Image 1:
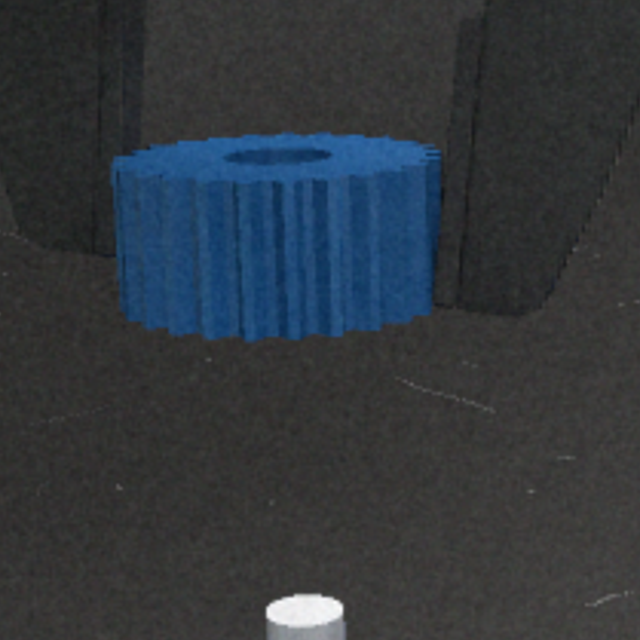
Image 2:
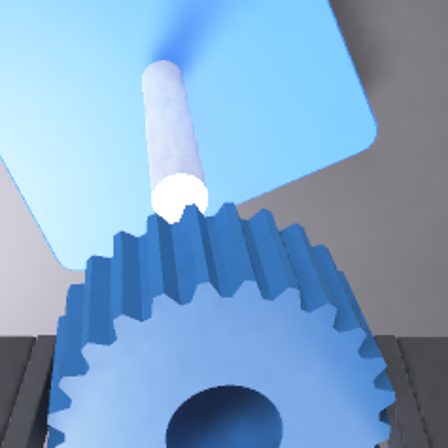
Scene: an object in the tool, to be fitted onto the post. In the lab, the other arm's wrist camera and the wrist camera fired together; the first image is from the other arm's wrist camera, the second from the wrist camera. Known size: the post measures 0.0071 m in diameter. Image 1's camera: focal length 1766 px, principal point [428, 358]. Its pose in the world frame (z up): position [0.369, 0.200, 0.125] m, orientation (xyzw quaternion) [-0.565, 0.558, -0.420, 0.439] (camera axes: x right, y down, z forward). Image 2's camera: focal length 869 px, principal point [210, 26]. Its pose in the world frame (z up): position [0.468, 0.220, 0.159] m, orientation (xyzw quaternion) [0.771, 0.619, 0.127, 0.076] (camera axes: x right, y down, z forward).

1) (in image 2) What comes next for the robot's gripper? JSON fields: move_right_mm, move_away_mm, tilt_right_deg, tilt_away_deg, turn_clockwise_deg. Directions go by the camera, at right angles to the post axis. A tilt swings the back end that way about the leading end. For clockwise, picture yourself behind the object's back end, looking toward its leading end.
{"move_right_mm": -0.7, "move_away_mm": 0.8, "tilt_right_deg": 0, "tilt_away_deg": 0, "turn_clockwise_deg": 0}
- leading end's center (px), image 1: [283, 300]
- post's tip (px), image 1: [304, 610]
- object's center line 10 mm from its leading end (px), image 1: [278, 187]
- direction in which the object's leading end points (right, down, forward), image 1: [0.02, 0.97, 0.26]
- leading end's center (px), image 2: [208, 337]
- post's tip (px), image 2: [180, 199]
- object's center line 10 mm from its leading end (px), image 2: [220, 411]
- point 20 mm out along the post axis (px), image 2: [193, 288]
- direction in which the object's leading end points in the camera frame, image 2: [-0.10, -0.28, 0.96]
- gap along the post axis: 29.5 mm
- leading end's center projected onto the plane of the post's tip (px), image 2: [185, 193]
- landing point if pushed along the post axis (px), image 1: [295, 613]
